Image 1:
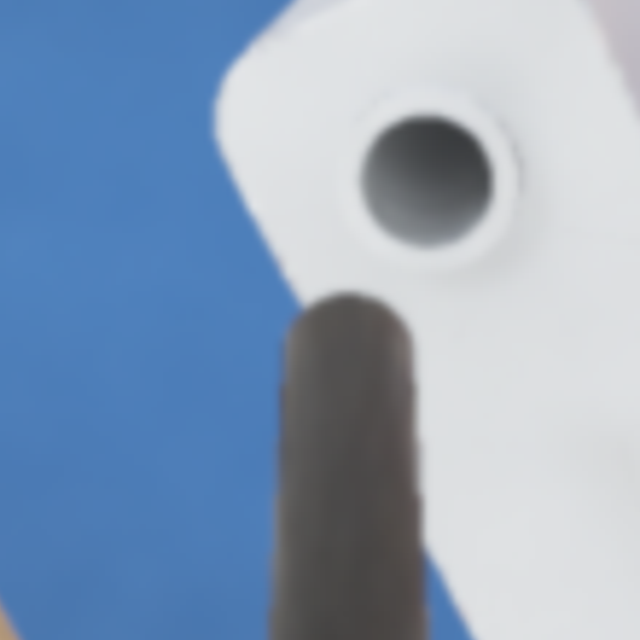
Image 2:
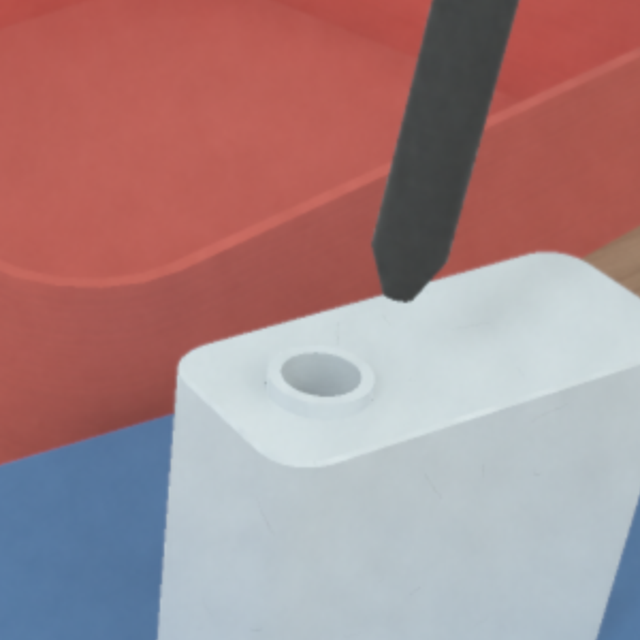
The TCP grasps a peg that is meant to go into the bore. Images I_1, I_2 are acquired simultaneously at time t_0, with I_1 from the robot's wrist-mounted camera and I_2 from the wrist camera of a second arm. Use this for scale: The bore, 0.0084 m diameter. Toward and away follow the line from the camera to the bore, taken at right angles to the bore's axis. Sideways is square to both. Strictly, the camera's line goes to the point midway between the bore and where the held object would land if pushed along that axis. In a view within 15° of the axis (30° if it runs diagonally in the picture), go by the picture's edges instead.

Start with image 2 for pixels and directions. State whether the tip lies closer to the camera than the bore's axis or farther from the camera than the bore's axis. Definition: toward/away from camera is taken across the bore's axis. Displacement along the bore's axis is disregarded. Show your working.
Image 2: tip at (398, 295), bore at (321, 374)
Image 1: tip at (349, 322), bore at (426, 182)
Let g be the gap along the axis, d the offset away from image 2's camera, and s the offset to the right in image 2
s ≈ 6.4 mm
In image 2 it looks 8.5 mm out along the axis: 0.85 g + 0.53 d - 0.01 s = 8.5
In image 1 it looks -0.3 mm across the axis (right is positive): 0.98 d + 0.22 s = -0.3
Solving: g = 11.2 mm, d = -1.7 mm
Answer: closer
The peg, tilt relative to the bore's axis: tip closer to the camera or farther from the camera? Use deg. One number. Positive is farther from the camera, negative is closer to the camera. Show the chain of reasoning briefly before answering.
If it were straight, the peg would be seen about 61° from end-on
It's seen about 70° from end-on
Its tail end leans 70 - 61 = 9° farther from the camera, so its tip points closer to the camera
Answer: -9
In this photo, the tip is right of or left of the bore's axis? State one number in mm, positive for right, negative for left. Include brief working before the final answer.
Tip at (398, 295), bore at (321, 374)
Gap along the axis ≈ 11.3 mm
Pushed straight in, it lands at (381, 391)
Its miss has a component of 62.5 px right
Scale that way ≈ 9.7 px/mm
Offset = 62.5 / 9.7 = 6.4 mm
Answer: +6.4
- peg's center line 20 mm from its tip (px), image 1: (349, 470)
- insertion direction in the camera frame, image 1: [0.14, -0.39, 0.91]
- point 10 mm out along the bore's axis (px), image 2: (333, 289)
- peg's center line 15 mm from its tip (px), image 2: (436, 147)
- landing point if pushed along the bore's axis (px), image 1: (374, 274)
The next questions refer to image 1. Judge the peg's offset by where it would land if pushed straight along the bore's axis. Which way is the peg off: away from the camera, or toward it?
away
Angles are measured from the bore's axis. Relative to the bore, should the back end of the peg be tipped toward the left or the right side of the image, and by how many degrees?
Toward the left side, 10 degrees
